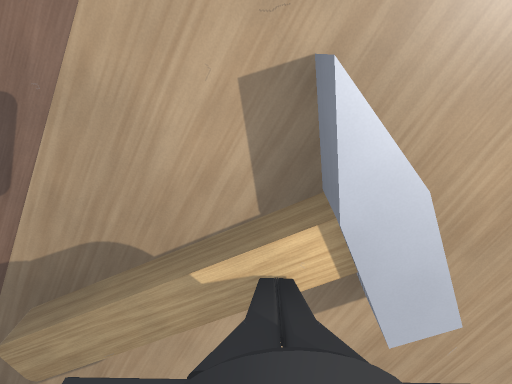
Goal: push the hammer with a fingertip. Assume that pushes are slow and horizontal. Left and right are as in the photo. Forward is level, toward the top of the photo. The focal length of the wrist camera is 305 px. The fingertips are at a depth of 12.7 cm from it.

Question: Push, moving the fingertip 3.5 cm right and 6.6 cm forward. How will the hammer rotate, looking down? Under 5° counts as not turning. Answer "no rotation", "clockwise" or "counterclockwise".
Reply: clockwise
